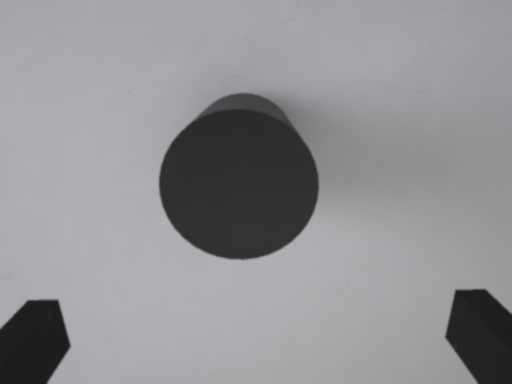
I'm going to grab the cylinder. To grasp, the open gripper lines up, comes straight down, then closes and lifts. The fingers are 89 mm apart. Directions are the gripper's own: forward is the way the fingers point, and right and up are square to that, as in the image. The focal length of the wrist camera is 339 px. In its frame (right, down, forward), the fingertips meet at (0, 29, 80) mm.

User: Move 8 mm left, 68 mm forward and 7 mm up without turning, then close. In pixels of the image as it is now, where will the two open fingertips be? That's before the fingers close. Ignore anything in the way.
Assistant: (128, 190) and (343, 185)

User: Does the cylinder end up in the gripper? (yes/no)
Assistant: no
